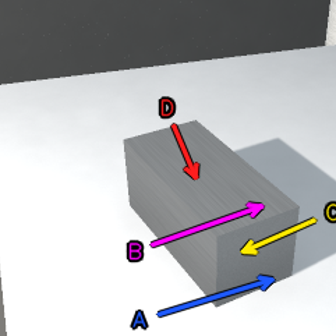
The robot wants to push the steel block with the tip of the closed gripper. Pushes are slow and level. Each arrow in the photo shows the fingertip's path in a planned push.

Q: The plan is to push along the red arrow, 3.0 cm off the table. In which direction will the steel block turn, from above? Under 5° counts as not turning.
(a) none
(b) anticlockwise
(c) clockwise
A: a
